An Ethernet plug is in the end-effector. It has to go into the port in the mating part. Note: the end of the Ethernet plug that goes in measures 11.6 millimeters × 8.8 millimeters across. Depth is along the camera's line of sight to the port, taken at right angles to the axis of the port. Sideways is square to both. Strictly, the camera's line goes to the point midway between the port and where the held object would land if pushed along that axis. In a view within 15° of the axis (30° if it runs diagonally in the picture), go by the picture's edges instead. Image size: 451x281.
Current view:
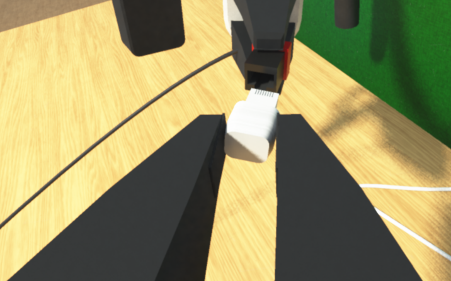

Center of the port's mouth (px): [260, 79]
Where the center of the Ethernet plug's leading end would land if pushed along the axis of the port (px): [269, 86]
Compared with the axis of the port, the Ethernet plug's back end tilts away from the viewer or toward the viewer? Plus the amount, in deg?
Toward, 3.6°
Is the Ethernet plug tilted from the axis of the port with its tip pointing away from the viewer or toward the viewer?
Away
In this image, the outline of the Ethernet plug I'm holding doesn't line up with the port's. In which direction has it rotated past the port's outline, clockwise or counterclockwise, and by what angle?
Clockwise, 4.2°.
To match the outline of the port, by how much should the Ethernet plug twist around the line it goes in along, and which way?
Anticlockwise, 4.2°.
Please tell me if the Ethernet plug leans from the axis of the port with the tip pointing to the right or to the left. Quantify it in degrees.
Left, 2.8°
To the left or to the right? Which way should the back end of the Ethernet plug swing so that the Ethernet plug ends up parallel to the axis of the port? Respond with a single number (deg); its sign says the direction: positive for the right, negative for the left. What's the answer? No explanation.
-2.8
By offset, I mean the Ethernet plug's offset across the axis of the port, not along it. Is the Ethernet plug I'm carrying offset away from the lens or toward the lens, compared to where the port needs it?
It's offset away from the lens.
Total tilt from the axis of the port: 4.5°
